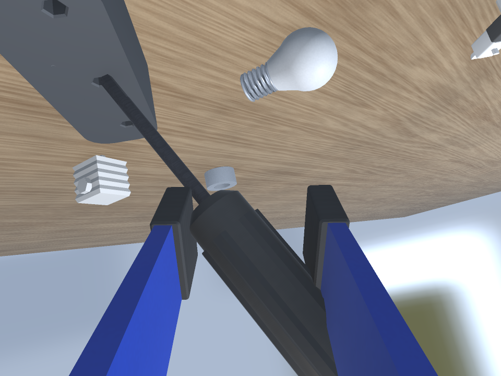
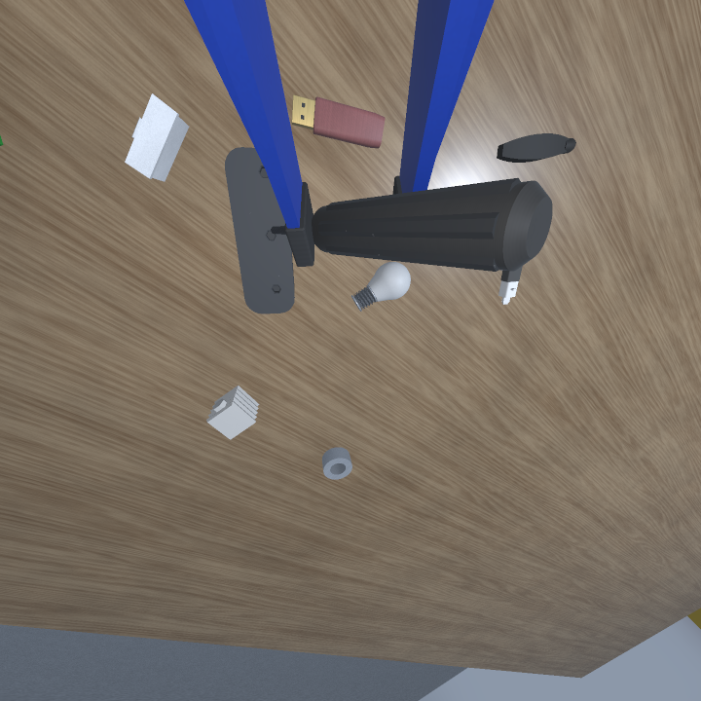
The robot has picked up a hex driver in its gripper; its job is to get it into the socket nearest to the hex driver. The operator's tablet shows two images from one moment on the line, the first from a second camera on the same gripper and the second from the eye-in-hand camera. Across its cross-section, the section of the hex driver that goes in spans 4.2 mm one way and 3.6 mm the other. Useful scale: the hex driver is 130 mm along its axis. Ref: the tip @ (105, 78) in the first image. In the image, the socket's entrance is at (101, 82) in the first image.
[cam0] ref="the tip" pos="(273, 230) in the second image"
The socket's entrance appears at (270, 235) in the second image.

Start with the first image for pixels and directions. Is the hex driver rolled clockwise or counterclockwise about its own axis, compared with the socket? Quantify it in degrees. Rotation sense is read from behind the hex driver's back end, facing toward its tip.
Can't tell exactly from this view: probably between 33° clockwise and 3° clockwise. A closer look or another angle would help.
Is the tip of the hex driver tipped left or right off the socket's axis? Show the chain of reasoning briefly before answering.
Tip at (105, 78)
50 mm back along its center line: (206, 202)
If it were straight, that would be at (125, 240)
The difference has a component of 83.2 px right
At about 3.74 px/mm, that's 83.2 / 3.74 = 22.2 mm
Its back end leans asin(22.2 / 50) = 26° that way, so its tip points left
Answer: left
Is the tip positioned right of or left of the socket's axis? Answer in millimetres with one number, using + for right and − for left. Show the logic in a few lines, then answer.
Tip at (105, 78), socket at (101, 82)
Gap along the axis ≈ 0.9 mm
Pushed straight in, it lands at (104, 76)
Its miss has a component of 4.7 px right
Scale that way ≈ 3.51 px/mm
Offset = 4.7 / 3.51 = 1.3 mm
Answer: 1.3
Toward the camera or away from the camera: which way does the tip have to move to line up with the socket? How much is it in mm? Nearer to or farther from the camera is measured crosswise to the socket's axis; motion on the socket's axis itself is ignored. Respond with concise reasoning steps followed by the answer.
Tip at (105, 78), socket at (101, 82)
Gap along the axis ≈ 0.9 mm
Pushed straight in, it lands at (104, 76)
Its miss has a component of 6.1 px toward the camera
Scale that way ≈ 1.91 px/mm
Offset = 6.1 / 1.91 = 3.2 mm
Answer: 3.2 mm away
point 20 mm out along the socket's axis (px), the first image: (108, 140)
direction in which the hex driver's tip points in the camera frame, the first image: [-0.64, -0.75, 0.18]
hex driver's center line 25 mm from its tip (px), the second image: (295, 230)
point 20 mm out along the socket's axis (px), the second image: (267, 237)
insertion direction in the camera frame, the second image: [-0.19, -0.42, 0.89]
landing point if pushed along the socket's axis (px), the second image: (274, 230)
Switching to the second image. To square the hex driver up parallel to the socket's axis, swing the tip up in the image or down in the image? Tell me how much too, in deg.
1° up
